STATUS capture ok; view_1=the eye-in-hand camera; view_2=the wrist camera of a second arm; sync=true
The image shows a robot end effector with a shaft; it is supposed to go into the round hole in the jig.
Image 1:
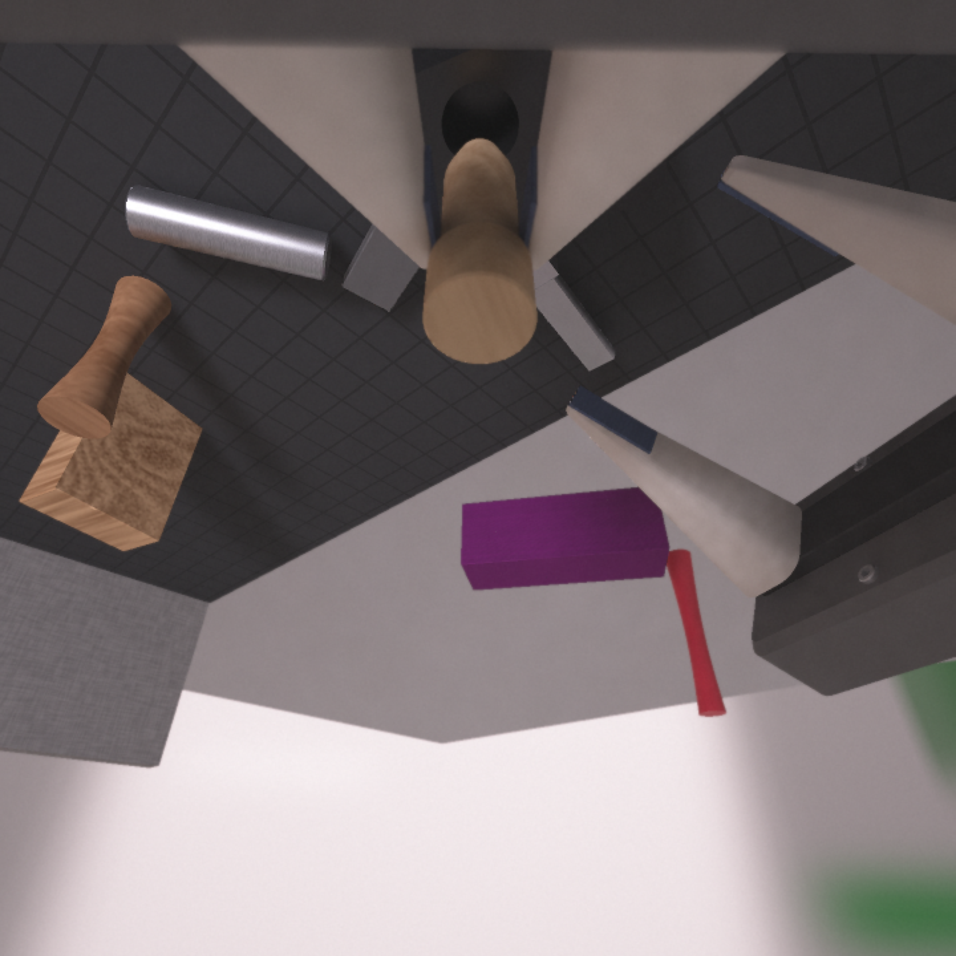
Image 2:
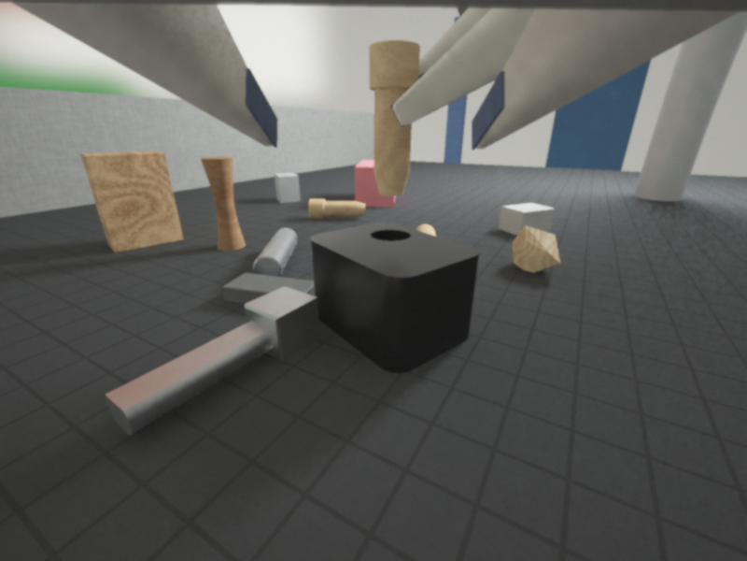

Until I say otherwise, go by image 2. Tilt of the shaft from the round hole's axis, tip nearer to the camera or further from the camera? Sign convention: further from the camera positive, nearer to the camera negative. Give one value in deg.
0
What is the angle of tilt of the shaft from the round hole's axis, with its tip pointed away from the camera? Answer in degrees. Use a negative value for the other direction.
0
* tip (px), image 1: (479, 163)
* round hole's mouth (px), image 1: (480, 126)
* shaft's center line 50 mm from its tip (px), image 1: (479, 288)
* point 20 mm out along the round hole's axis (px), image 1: (479, 162)
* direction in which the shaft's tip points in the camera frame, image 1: [0.00, -0.82, 0.58]
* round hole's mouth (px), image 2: (390, 235)
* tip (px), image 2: (391, 194)
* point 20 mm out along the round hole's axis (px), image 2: (391, 194)
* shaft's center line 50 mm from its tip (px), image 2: (394, 73)
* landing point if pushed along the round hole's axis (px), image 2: (390, 235)
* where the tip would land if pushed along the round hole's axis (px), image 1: (480, 126)
